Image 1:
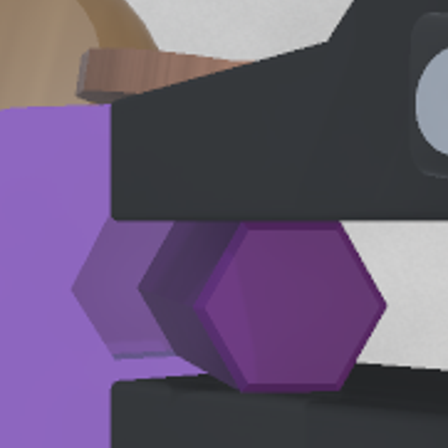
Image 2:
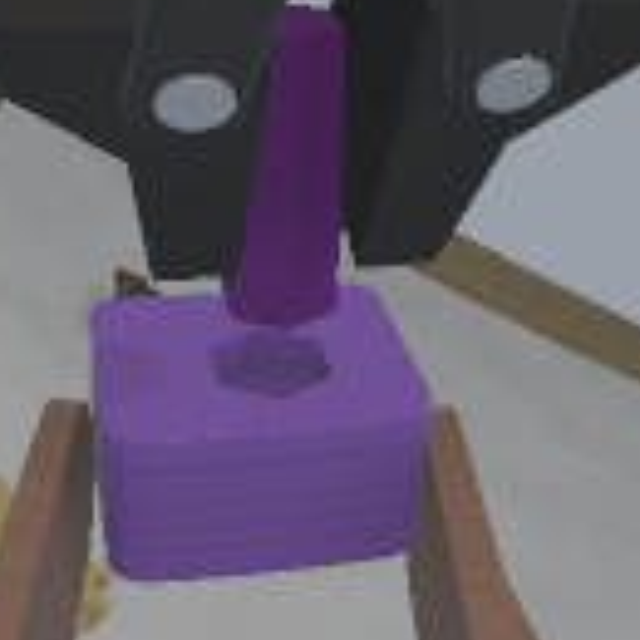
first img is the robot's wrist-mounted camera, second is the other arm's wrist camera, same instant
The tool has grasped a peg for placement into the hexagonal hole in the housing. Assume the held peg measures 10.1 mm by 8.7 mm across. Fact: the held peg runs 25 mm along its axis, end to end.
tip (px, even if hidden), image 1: [213, 286]
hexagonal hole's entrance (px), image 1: [152, 285]
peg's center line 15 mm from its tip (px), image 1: [255, 297]
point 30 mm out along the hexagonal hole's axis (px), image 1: [272, 303]
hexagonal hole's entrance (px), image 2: [269, 361]
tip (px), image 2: [278, 304]
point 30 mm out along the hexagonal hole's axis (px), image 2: [282, 53]
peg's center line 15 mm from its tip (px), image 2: [281, 141]
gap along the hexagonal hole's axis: 7.8 mm
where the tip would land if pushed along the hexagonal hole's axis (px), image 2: [274, 377]
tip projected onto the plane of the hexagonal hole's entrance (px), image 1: [186, 283]

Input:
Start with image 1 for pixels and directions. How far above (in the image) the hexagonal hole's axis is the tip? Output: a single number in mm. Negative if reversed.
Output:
0.1

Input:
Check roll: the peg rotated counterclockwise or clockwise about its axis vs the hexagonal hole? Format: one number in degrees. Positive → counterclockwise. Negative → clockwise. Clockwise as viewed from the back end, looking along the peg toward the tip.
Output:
-2

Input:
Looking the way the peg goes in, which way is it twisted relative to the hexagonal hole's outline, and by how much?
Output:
Clockwise, 2°

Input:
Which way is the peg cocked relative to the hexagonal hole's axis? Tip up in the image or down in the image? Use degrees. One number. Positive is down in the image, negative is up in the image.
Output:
0

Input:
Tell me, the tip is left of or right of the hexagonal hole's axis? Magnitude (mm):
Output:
2.4 mm right

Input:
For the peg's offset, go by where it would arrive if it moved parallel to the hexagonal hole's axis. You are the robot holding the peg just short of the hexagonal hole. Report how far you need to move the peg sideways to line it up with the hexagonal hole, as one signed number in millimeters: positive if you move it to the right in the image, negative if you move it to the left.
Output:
-2.4 mm
